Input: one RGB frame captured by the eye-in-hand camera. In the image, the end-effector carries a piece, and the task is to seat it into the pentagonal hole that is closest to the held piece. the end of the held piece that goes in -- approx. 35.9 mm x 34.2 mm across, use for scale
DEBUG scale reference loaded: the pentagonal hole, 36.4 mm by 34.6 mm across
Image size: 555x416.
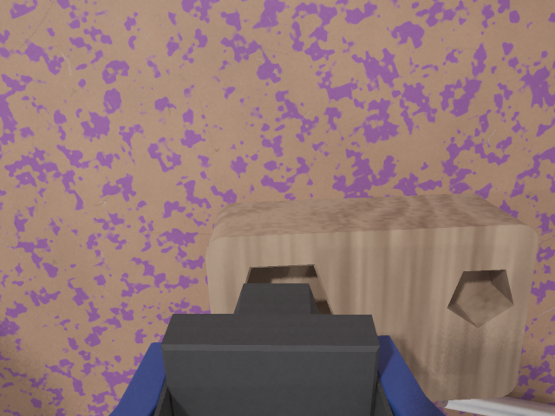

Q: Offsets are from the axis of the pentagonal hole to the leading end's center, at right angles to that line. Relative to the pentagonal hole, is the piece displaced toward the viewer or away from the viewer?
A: Away from the viewer
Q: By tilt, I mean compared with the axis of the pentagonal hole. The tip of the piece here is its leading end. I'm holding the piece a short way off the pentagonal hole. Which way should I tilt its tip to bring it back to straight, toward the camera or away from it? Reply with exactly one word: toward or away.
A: away
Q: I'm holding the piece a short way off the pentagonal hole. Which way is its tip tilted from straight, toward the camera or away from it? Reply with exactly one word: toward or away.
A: toward
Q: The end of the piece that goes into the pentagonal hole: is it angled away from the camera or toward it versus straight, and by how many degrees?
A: Toward the camera, 6°
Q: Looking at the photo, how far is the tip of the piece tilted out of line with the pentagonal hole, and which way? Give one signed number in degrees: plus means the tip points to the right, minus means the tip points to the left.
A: 4°
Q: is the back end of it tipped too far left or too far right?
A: left
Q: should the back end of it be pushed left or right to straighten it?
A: right
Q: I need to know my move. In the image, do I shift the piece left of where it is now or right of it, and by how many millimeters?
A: Right of it, 3 mm
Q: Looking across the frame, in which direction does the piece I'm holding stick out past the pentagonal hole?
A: To the left.
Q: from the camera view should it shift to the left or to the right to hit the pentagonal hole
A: to the right
